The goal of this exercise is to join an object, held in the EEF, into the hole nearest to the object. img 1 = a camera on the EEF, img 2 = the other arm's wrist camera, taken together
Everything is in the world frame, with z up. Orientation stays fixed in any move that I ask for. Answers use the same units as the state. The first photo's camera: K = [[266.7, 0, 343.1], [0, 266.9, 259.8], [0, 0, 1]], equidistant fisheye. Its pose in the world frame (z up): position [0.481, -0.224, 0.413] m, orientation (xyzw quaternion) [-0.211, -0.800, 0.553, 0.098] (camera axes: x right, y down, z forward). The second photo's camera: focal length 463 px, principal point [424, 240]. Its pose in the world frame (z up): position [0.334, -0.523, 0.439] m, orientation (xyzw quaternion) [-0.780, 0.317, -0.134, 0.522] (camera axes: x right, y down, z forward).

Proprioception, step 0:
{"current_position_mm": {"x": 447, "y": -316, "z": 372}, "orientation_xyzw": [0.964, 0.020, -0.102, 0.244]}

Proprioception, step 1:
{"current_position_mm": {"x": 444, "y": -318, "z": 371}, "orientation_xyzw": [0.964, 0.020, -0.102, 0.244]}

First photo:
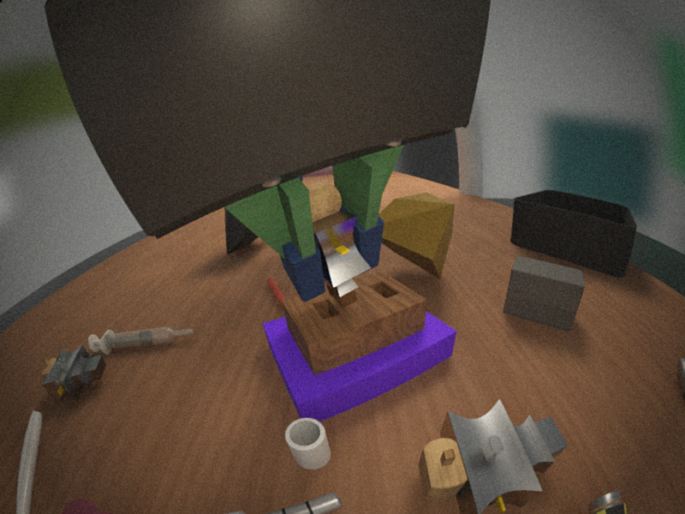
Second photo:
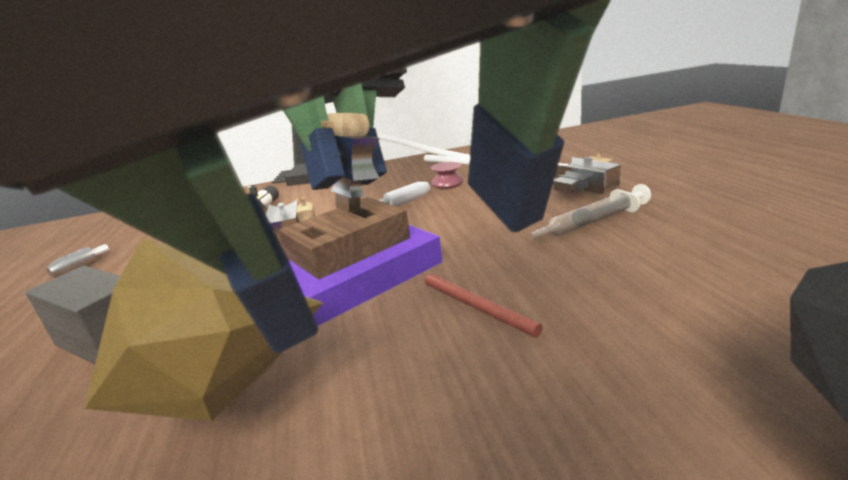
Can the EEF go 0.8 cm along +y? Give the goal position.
{"x": 444, "y": -310, "z": 371}
